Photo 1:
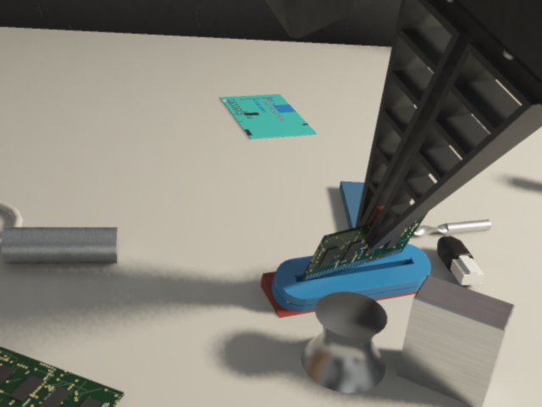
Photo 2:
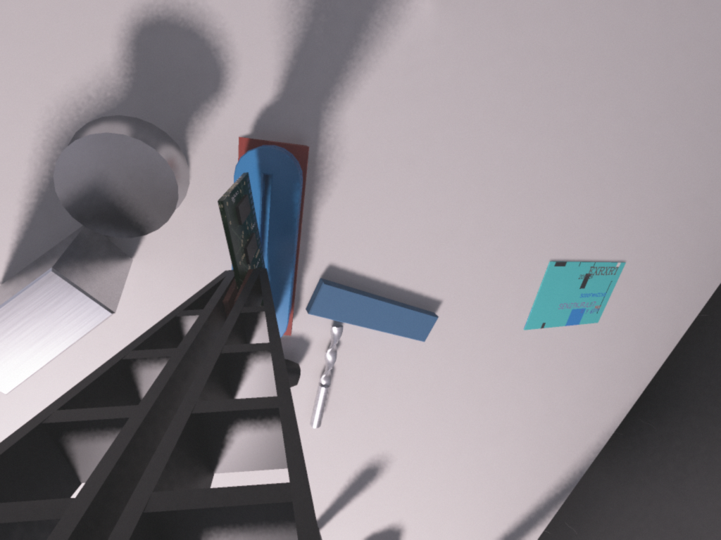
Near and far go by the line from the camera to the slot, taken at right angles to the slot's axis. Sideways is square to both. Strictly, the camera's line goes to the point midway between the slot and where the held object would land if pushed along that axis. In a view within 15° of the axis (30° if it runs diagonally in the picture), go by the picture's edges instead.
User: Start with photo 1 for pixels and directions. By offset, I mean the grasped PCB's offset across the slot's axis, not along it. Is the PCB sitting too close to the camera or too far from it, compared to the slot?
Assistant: Too close

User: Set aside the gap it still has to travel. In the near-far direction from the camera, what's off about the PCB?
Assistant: It's too near the camera.

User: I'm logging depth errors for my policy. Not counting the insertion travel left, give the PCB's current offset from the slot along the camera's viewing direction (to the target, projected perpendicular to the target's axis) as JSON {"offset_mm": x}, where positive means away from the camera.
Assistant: {"offset_mm": -1.8}

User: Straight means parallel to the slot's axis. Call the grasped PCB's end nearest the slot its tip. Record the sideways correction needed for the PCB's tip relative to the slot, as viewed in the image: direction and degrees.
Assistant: Right, 5°

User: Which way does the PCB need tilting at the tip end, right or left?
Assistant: Right

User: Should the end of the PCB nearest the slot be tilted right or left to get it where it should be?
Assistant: right

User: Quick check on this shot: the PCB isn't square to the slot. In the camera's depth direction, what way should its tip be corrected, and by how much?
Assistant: Away from the camera, 4°

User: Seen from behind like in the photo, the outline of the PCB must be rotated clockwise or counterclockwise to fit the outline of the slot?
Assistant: clockwise

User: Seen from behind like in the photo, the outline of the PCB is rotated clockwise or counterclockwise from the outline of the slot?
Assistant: counterclockwise

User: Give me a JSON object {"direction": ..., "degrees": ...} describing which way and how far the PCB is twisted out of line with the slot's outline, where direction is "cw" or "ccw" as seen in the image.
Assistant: {"direction": "ccw", "degrees": 11}

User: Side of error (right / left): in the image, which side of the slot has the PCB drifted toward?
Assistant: Left

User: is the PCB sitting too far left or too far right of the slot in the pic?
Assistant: too far left
